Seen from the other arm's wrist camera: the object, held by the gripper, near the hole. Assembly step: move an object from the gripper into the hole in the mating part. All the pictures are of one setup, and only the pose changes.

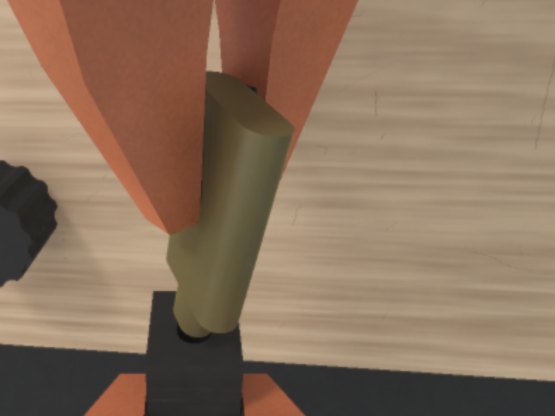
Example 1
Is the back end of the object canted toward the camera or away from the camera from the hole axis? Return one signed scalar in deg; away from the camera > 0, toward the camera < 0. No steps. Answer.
-3
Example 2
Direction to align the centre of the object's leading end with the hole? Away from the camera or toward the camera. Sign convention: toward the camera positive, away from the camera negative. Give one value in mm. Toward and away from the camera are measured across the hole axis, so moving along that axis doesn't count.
-3.7
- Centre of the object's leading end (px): (193, 318)
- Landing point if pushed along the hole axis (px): (193, 337)

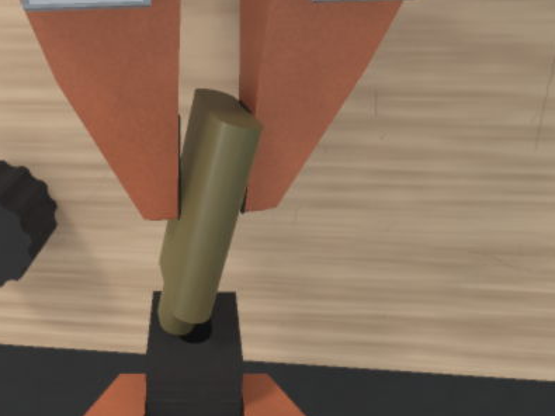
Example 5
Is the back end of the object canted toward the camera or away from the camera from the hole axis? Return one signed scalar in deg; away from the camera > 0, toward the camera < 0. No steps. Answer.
+5
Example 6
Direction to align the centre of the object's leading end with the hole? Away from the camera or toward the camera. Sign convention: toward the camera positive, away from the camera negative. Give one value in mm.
+0.8
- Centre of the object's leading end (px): (174, 319)
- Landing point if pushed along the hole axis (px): (174, 323)

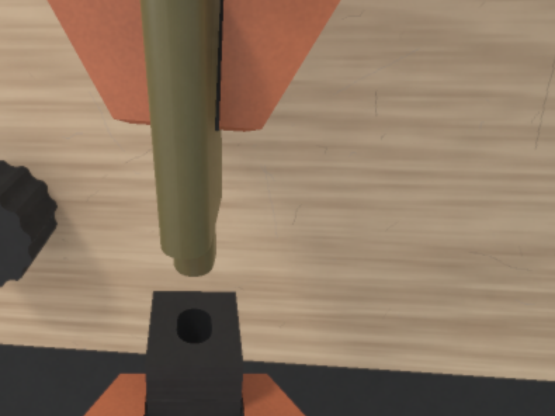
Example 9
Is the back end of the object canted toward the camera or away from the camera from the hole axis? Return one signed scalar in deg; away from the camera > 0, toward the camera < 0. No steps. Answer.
0
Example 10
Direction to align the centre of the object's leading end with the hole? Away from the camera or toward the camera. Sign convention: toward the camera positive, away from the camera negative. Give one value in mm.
-6.5
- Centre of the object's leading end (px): (195, 260)
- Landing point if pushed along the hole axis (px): (194, 347)

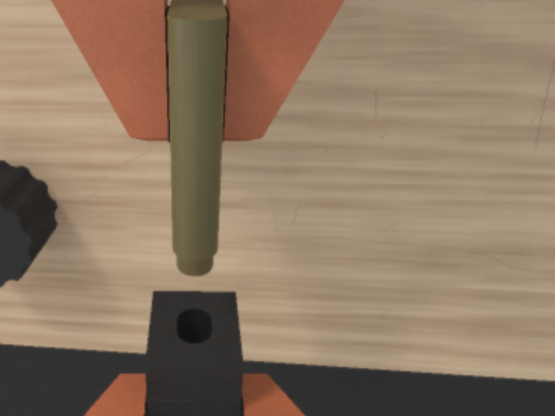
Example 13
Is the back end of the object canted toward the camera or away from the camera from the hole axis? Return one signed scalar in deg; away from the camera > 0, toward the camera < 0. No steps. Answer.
0
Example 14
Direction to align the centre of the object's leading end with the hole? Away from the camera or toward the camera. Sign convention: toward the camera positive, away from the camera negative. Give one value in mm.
0.0
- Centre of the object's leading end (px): (194, 260)
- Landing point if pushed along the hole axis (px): (194, 325)

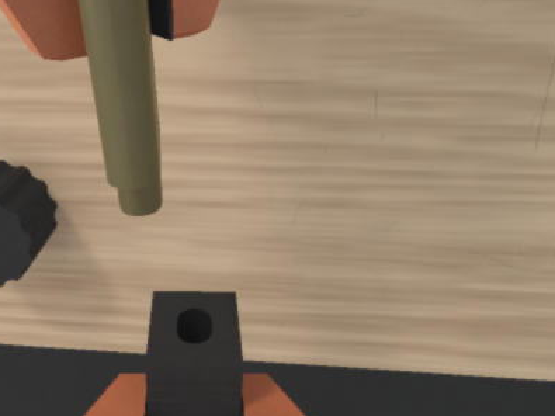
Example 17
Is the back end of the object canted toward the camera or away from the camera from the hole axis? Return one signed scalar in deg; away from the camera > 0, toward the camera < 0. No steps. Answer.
0
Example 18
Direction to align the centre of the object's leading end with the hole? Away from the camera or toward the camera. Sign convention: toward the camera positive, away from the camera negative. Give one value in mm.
-5.2
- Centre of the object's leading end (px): (141, 201)
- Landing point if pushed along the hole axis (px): (149, 344)

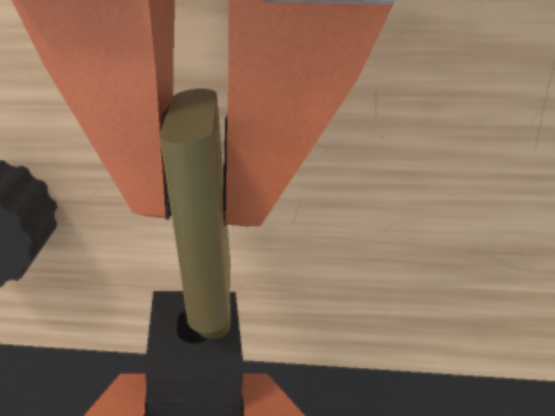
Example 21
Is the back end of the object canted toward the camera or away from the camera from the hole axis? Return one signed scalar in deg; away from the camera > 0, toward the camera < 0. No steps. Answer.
-1
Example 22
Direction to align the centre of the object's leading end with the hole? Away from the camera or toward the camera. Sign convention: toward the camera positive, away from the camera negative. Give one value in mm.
+0.3
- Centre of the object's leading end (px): (214, 321)
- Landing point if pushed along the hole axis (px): (213, 325)

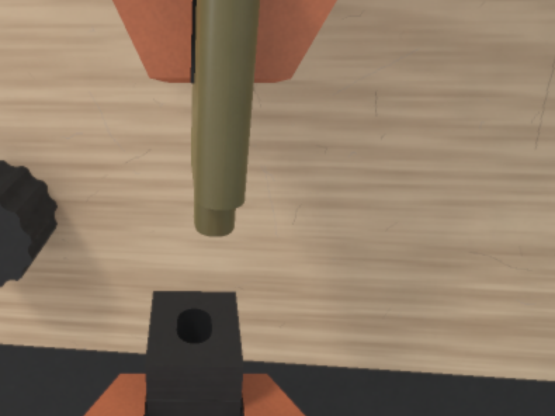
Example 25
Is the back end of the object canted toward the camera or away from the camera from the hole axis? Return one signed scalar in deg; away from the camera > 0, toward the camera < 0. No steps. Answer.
+3
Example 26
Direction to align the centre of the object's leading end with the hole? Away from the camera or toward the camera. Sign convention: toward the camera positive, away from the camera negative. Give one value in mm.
-2.6
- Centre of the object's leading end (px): (213, 223)
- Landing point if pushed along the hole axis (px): (210, 334)

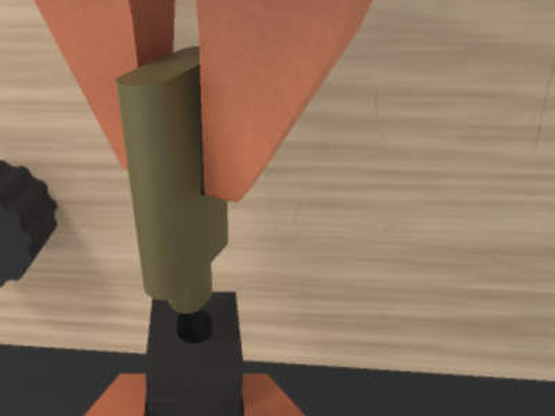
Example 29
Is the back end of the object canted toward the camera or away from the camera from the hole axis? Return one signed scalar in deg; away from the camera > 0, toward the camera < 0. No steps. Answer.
0
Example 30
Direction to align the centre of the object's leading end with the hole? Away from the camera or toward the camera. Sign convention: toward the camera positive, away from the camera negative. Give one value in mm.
-1.4
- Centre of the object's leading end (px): (191, 297)
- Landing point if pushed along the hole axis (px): (191, 329)
